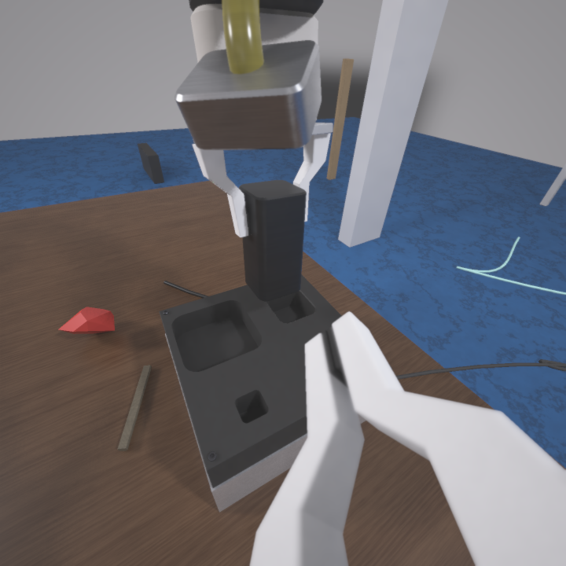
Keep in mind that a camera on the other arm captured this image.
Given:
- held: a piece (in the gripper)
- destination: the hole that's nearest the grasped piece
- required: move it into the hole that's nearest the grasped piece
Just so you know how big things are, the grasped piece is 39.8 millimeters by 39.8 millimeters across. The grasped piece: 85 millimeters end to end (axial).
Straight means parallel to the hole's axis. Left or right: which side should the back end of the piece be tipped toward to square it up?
Right

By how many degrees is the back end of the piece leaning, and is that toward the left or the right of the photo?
2°, toward the left.

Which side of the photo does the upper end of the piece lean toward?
The left.

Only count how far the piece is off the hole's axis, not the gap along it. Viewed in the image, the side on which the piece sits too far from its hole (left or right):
Left

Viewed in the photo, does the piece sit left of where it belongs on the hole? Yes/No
Yes

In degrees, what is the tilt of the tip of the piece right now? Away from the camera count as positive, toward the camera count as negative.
-5°

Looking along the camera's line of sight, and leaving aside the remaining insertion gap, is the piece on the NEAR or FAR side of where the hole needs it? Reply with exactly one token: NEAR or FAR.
NEAR

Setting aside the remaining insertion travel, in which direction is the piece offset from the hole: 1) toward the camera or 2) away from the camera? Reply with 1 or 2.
1
